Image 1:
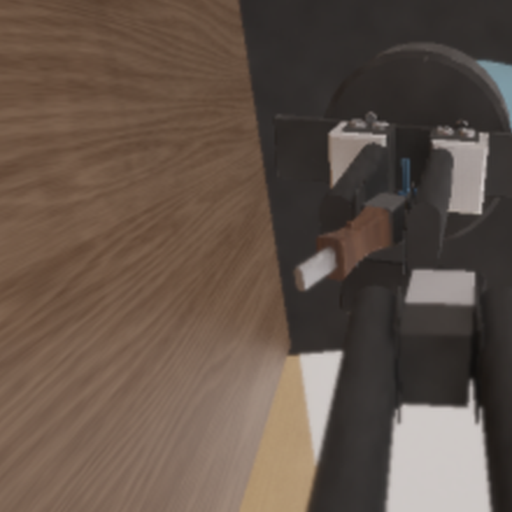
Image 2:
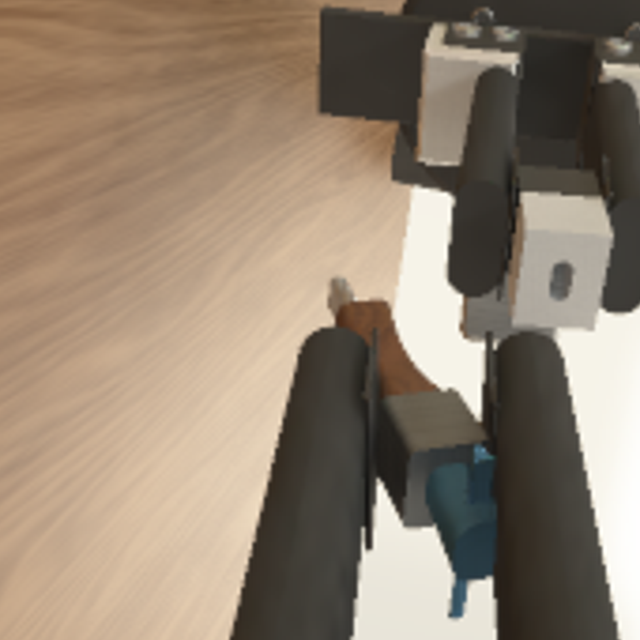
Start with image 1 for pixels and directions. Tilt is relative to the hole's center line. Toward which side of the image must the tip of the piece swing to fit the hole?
Right
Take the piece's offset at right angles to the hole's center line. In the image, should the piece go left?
No
